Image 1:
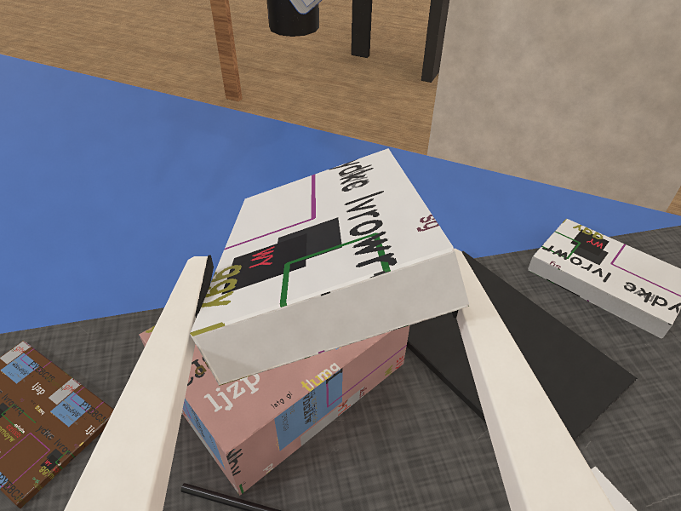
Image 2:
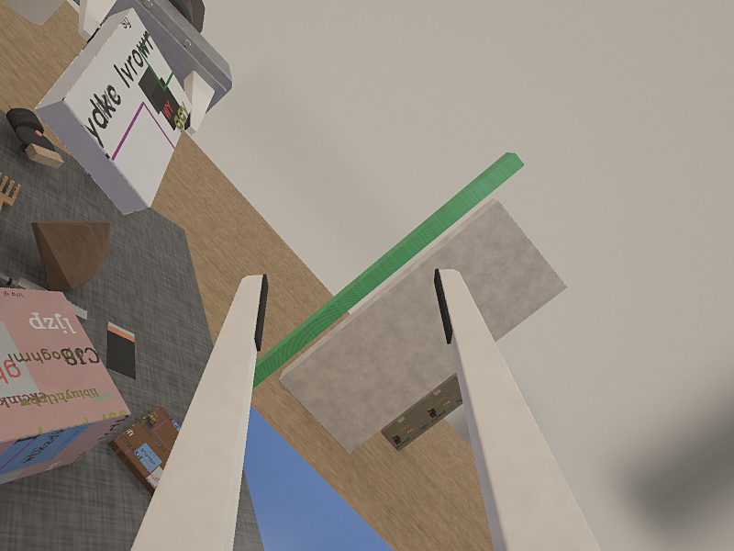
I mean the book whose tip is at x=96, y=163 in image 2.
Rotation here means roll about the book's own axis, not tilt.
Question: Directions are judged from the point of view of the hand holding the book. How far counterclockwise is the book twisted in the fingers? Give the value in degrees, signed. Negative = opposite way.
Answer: 18.3
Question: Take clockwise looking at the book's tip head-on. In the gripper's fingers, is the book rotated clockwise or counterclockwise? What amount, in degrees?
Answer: Clockwise, 18.3°
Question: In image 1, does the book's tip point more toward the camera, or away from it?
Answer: Away
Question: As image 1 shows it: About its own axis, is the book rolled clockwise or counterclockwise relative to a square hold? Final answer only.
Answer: Counterclockwise
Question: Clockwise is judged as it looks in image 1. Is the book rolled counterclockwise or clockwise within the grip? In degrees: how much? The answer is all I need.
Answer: Counterclockwise, 18.3°
